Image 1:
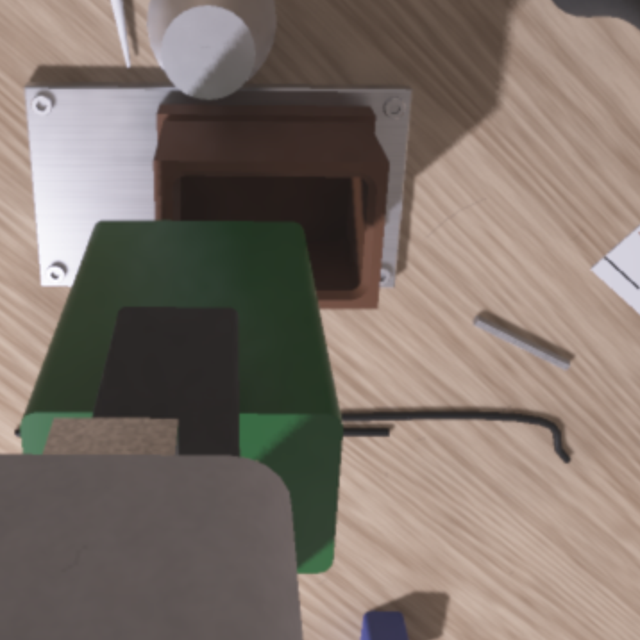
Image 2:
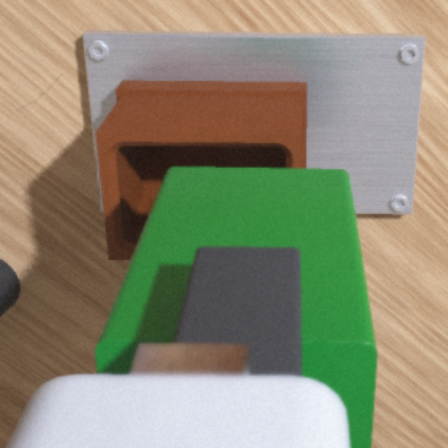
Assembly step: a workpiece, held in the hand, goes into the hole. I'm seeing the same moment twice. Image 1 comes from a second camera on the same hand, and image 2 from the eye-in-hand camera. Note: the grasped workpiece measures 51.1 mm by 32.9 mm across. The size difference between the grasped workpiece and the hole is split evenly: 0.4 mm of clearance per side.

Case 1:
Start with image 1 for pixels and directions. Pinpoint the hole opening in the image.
(269, 237)
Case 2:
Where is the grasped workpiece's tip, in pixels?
(198, 281)
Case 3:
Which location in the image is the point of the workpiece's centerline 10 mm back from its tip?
(197, 300)
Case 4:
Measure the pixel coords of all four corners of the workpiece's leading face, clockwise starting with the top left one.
(92, 219), (304, 221), (298, 340), (98, 338)
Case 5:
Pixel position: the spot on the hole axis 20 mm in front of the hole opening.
(273, 270)
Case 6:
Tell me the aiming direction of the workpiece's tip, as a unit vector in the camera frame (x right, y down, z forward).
[-0.02, -0.39, 0.92]
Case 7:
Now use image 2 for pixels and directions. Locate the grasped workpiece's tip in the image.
(258, 221)
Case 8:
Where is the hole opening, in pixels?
(202, 199)
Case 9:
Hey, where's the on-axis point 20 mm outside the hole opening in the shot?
(194, 228)
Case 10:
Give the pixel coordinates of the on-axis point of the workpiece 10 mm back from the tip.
(256, 237)
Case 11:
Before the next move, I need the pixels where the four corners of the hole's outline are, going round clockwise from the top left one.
(113, 147), (285, 149), (285, 247), (122, 246)
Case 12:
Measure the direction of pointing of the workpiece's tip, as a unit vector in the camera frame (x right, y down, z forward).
[-0.01, -0.40, 0.92]
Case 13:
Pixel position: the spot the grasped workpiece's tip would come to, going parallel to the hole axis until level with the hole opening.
(261, 190)
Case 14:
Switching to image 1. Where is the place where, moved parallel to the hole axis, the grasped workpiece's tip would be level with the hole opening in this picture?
(201, 247)
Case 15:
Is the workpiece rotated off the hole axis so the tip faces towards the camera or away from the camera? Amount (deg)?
0°
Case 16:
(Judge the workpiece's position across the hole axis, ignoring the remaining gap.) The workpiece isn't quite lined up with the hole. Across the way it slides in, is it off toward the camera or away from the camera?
away
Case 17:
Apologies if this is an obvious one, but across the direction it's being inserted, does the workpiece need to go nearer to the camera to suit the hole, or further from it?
nearer
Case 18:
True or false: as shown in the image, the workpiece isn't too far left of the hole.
False
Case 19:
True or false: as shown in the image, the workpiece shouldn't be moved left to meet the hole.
True
